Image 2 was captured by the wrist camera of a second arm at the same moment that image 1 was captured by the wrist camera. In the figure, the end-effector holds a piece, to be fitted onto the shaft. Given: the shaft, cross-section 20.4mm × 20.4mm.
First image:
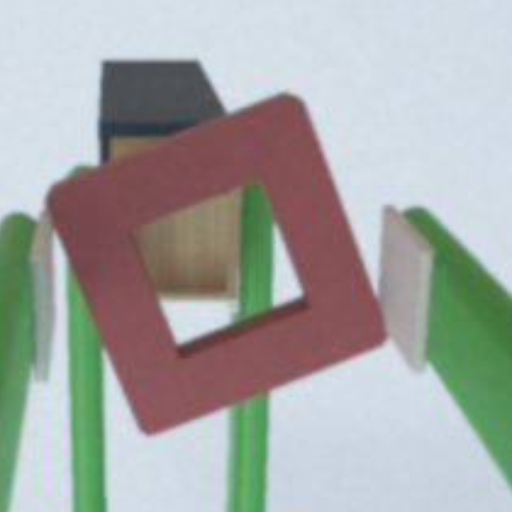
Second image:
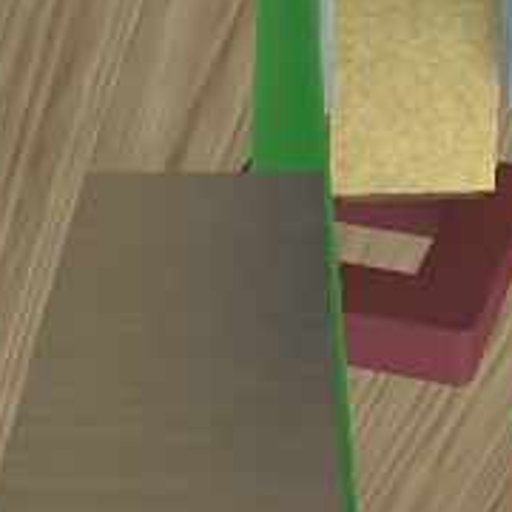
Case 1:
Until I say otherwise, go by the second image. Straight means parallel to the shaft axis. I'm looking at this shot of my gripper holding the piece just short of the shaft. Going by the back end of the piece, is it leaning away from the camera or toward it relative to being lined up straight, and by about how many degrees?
Away from the camera, 6°

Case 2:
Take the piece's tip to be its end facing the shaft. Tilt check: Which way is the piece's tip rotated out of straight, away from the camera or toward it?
The tip is rotated 6° toward the camera.

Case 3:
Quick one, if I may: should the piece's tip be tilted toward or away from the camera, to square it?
Away

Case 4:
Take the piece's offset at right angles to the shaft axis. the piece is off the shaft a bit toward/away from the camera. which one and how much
toward, 0.8 mm

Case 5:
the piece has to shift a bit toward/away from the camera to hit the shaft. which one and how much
away, 0.8 mm

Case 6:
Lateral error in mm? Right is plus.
-5.8 mm
